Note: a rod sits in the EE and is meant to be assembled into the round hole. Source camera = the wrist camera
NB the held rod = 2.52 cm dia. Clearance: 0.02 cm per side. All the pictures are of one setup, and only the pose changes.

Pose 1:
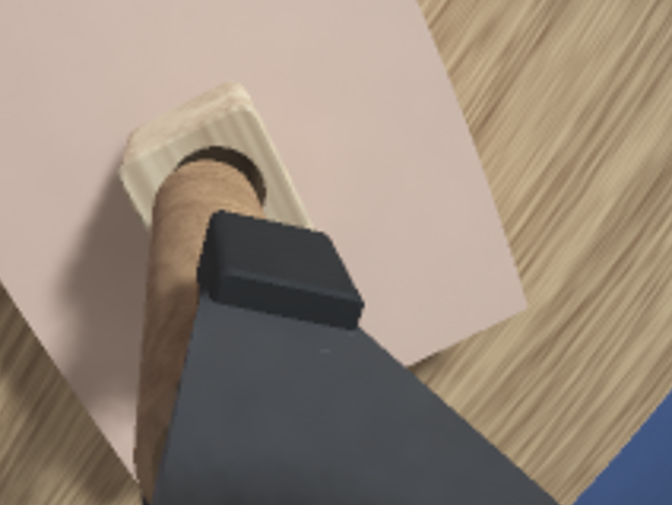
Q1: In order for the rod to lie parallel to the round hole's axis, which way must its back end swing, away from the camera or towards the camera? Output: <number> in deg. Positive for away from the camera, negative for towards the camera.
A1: 2.8

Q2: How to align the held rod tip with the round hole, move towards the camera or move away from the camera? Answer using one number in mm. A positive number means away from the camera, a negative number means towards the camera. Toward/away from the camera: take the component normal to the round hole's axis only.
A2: 1.0

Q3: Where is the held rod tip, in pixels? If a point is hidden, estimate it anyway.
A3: [205, 210]

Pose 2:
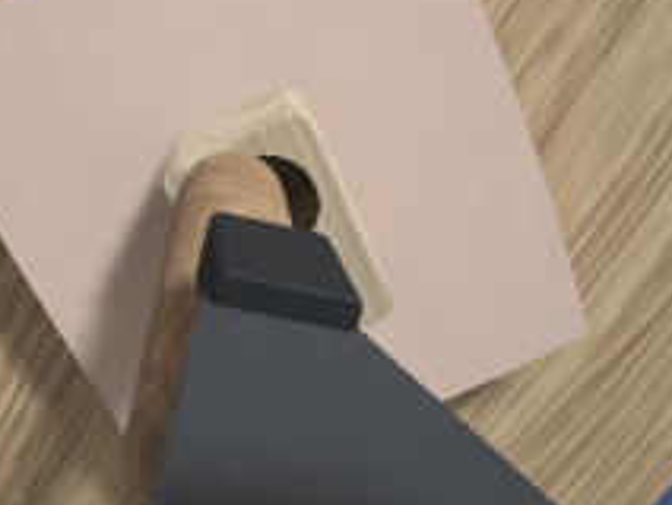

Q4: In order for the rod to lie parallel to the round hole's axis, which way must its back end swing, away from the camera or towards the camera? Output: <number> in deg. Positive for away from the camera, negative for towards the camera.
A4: 0.7

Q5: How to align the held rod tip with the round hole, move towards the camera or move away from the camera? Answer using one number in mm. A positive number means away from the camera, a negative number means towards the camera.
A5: 2.4

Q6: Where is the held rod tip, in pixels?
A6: [230, 201]

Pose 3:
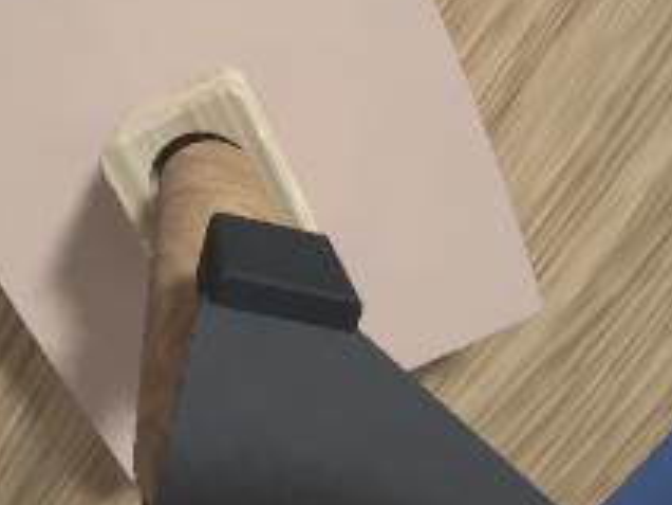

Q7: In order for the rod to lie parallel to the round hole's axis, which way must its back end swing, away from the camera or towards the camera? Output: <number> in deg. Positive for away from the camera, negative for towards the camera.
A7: 1.0

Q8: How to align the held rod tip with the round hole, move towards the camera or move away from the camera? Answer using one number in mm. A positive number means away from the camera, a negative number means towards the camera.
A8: -0.3

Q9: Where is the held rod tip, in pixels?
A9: [209, 191]

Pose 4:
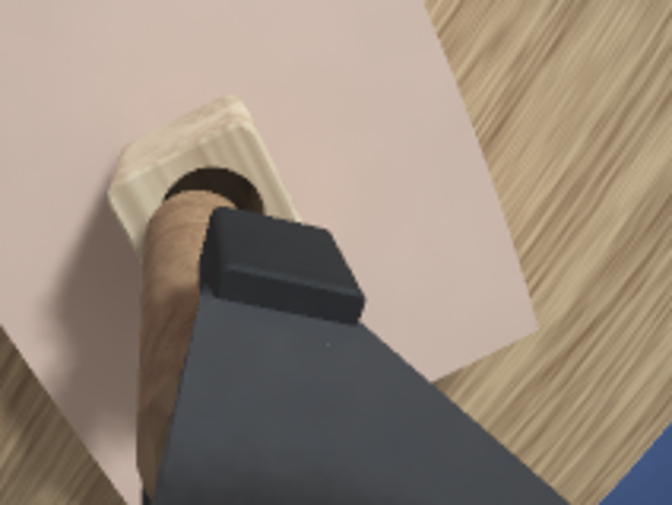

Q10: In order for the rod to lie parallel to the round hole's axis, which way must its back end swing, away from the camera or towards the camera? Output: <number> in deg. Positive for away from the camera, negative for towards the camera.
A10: 7.3

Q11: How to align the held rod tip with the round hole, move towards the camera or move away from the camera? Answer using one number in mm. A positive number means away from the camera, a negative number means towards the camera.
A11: -4.8

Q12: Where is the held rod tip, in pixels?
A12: [196, 240]

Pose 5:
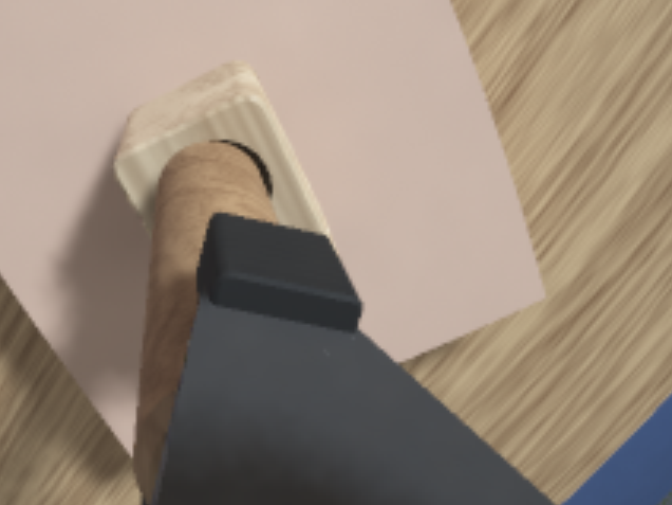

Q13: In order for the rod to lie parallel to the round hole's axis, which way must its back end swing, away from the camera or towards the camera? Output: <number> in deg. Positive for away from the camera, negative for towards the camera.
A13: 5.0

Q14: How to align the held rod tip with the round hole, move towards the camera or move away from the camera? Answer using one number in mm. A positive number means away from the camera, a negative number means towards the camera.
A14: 0.8

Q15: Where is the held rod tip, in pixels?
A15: [209, 191]

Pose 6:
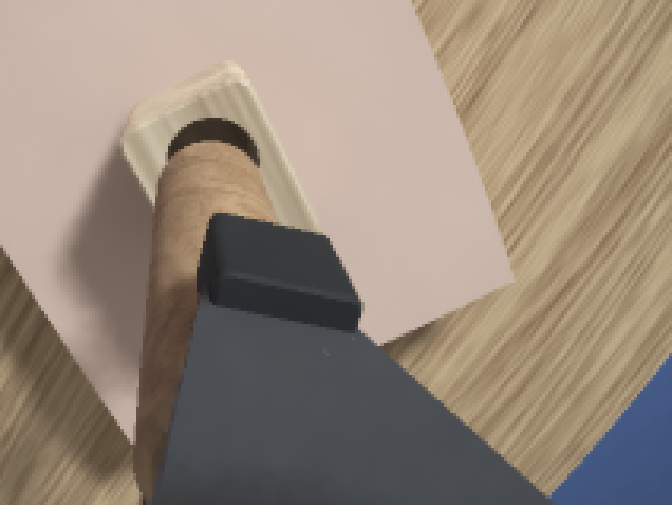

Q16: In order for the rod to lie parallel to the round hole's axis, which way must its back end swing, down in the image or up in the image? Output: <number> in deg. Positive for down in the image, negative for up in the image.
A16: 0.0

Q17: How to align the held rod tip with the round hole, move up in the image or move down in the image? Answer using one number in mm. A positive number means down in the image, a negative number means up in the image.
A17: 0.5

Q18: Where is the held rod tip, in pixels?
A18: [209, 191]

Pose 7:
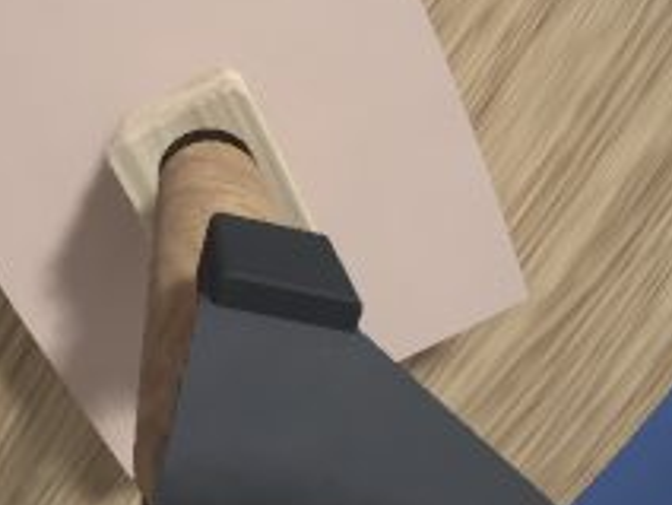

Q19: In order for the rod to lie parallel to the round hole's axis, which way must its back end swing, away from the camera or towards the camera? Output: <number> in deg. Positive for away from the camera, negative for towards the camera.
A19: 0.0

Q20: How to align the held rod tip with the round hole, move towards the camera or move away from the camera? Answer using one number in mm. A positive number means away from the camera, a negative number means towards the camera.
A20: 0.0

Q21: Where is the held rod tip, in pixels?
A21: [209, 191]
